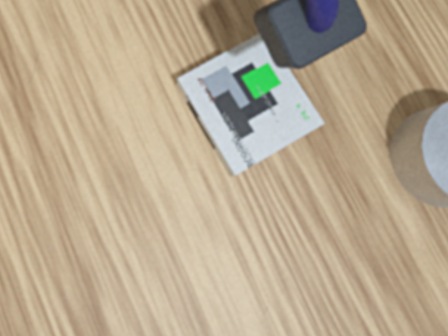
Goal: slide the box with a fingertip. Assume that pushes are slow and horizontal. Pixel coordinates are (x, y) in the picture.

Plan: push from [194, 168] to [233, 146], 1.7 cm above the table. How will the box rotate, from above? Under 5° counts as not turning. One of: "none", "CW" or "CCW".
CCW
